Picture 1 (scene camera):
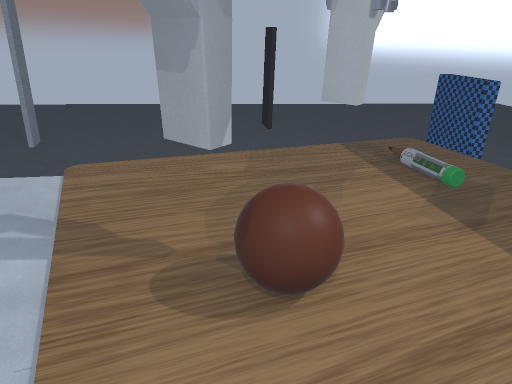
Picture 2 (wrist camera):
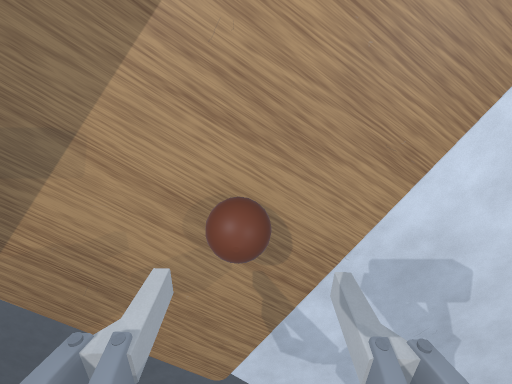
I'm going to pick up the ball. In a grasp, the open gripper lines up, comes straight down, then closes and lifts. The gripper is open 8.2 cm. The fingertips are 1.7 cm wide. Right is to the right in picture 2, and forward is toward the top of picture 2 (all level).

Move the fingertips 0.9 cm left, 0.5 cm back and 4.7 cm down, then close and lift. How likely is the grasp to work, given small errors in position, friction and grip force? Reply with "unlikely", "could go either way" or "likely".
could go either way

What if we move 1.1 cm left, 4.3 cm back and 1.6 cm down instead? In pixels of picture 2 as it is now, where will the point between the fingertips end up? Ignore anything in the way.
(236, 315)
